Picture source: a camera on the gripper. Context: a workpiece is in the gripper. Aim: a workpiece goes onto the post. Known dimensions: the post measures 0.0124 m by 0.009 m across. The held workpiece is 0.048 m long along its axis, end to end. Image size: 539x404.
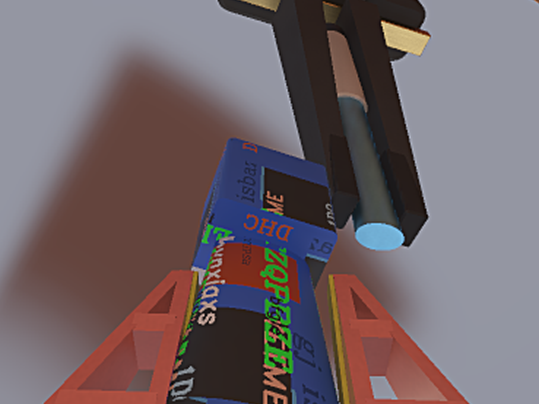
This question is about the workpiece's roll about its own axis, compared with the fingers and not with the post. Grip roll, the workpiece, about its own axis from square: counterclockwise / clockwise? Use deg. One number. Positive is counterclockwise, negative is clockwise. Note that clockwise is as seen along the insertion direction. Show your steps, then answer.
Across its leading end, its midline runs from (216, 171) to (312, 201)
Square in the fingers, that would run from (213, 185) to (315, 188)
So it's rolled about 18° clockwise
Final answer: -18
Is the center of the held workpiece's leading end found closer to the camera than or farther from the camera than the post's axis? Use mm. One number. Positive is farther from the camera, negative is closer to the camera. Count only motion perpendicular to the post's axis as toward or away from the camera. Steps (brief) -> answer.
Leading end at (264, 187), post at (379, 237)
Gap along the axis ≈ 2.1 mm
Pushed straight on, it lands at (264, 179)
Its miss has a component of 67.3 px closer to the camera
Scale that way ≈ 3.08 px/mm
Offset = 67.3 / 3.08 = 21.9 mm
Final answer: -21.9
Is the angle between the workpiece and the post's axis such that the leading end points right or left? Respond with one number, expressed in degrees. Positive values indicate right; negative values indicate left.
-1
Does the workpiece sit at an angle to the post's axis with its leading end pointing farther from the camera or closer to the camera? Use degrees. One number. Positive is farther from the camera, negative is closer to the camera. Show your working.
If it were straight, the workpiece would be seen about 46° from end-on
It's seen about 37° from end-on
Its rear end leans 46 - 37 = 9° closer to the camera, so its leading end points farther from the camera
Final answer: 9
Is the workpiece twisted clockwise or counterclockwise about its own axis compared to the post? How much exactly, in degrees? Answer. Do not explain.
0 degrees
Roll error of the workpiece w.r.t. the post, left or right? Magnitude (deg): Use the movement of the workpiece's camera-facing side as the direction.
0 degrees
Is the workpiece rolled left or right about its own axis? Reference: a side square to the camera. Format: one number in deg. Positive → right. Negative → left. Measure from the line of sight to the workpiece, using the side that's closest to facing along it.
17
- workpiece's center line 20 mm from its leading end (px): (262, 257)
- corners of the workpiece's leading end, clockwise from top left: (229, 135), (327, 166), (297, 236), (203, 207)
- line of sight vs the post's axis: 52 degrees
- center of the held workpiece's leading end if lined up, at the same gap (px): (381, 244)
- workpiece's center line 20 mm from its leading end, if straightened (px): (262, 269)
